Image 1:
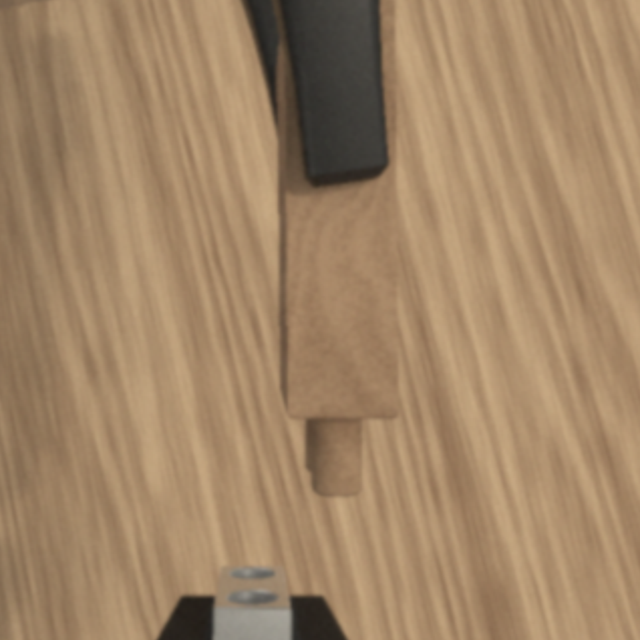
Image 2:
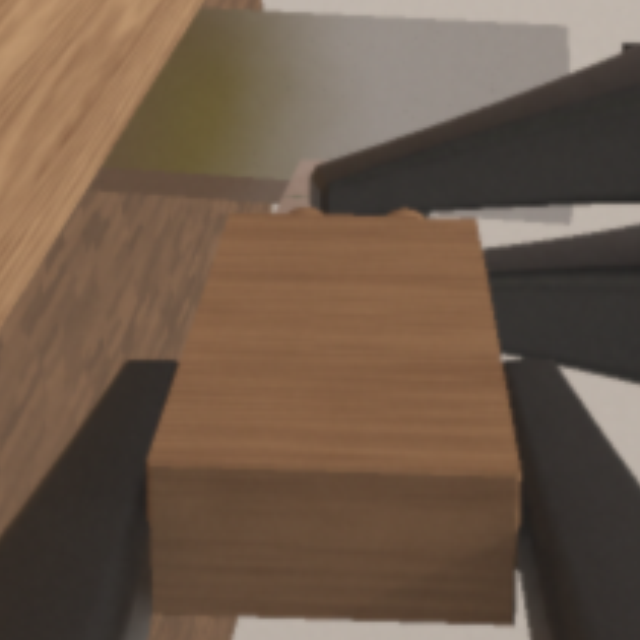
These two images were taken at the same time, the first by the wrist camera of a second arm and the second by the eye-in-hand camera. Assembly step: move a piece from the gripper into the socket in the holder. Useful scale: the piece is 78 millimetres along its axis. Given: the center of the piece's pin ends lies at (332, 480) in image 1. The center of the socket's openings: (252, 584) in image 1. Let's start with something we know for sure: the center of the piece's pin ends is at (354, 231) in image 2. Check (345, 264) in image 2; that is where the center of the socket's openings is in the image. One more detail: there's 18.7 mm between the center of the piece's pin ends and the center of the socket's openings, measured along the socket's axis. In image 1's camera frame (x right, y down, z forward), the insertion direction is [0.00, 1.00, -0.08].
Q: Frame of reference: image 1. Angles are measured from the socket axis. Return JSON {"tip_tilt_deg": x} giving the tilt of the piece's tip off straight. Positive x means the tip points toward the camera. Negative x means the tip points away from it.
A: {"tip_tilt_deg": -5}
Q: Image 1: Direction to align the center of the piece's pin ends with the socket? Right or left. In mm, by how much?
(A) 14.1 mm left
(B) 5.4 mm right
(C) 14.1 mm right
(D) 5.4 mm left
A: A
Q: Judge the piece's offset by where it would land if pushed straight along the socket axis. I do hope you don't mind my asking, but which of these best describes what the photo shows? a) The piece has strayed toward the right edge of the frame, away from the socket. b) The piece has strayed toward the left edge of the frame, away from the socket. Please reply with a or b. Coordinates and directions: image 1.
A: a
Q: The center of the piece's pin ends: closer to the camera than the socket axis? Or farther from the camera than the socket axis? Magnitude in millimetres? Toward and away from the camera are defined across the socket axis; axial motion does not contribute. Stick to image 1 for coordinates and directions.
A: Closer, 3.1 mm
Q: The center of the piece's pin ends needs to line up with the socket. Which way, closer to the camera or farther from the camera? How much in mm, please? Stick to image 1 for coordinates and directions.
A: Farther, 3.1 mm
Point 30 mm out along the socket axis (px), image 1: (252, 415)
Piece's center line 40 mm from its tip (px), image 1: (330, 253)
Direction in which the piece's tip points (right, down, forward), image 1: [0.01, 1.00, 0.01]
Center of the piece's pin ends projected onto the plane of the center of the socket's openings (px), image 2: (367, 190)
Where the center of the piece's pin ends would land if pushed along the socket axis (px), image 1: (333, 589)
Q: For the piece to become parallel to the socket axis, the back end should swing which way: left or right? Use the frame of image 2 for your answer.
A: Left
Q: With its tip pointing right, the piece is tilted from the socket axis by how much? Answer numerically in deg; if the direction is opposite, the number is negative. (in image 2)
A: -5
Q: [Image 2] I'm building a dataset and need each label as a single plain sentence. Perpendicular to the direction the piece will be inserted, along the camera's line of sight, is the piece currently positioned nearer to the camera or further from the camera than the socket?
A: It is positioned nearer to the camera.
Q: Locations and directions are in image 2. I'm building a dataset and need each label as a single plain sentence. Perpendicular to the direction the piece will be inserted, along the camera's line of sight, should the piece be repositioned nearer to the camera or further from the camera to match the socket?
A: It should be repositioned further from the camera.
